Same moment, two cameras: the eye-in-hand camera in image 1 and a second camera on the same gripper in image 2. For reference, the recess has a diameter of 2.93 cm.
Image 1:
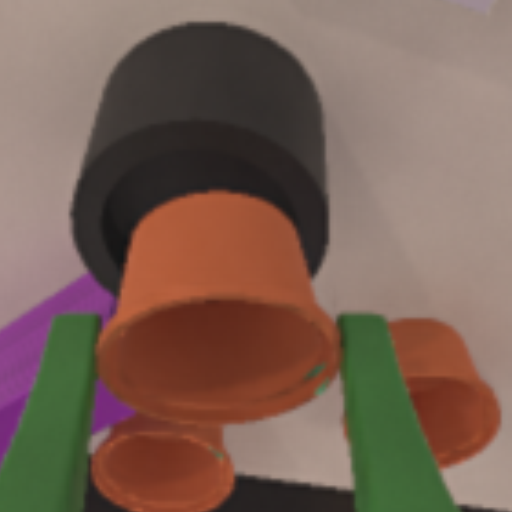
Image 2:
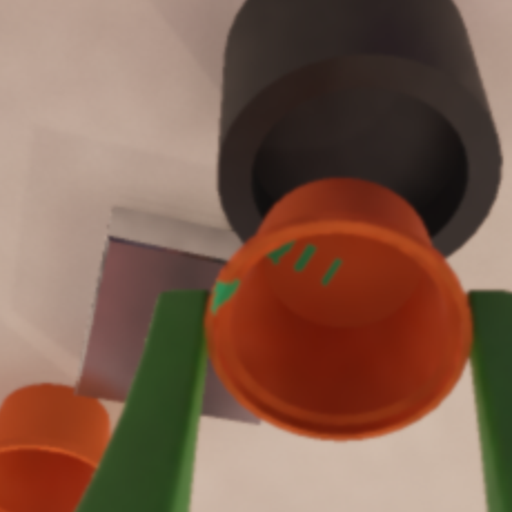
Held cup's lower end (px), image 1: (214, 250)
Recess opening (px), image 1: (199, 233)
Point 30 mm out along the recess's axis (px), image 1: (183, 383)
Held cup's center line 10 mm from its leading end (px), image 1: (217, 309)
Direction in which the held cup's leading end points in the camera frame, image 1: [-0.04, -0.82, 0.56]
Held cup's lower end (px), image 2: (343, 257)
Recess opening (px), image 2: (360, 182)
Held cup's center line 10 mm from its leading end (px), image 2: (340, 298)
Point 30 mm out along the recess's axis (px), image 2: (378, 344)
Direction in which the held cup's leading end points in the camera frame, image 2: [0.04, -0.54, 0.84]
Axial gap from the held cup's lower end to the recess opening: 10 mm
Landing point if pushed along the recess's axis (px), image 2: (339, 211)
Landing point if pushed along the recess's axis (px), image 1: (218, 208)
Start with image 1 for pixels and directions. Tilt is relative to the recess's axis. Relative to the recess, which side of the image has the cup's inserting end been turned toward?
Left
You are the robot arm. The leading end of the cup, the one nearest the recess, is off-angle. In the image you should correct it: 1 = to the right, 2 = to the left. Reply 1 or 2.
1
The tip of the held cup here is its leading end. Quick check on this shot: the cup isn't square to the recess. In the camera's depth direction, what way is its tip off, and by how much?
Toward the camera, 11.1°
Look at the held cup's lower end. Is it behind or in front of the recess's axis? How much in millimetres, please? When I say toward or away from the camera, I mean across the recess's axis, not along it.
In front, 5 mm
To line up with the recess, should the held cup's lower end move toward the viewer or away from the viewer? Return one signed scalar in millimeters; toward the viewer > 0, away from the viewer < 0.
-5
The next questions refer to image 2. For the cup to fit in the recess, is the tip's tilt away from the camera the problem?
Yes
